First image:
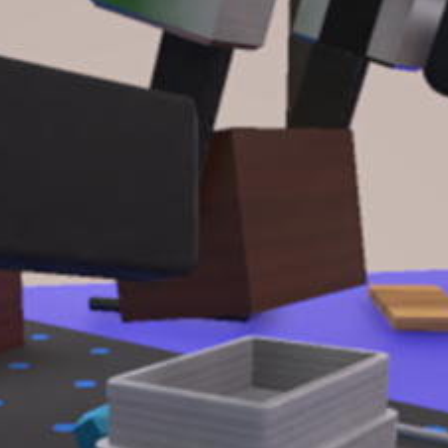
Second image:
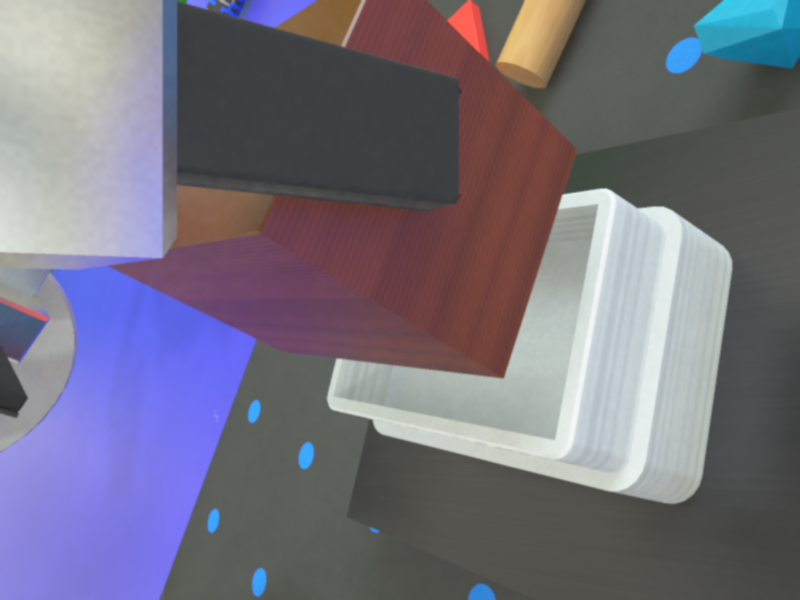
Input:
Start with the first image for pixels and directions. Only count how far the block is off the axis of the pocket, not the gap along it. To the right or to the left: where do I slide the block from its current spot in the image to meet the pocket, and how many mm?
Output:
To the right, 1.2 mm

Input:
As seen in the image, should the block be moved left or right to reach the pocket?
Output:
Right

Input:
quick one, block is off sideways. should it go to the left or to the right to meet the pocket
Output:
to the right

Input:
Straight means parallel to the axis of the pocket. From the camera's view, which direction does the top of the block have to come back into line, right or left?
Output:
Right

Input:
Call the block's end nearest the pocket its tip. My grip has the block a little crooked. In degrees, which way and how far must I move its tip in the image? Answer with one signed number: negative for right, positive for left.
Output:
8°

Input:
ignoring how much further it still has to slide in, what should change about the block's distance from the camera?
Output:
make it closer

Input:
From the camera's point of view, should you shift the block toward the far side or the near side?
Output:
The near side

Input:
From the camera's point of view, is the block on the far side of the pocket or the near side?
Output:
The far side

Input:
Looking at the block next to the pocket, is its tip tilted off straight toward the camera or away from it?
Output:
Its tip is tilted off toward the camera.

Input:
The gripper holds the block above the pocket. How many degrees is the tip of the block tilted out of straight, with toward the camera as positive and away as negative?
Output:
+5°

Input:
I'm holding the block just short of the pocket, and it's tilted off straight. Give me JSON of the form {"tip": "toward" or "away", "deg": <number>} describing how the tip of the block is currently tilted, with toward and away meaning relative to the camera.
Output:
{"tip": "toward", "deg": 5}
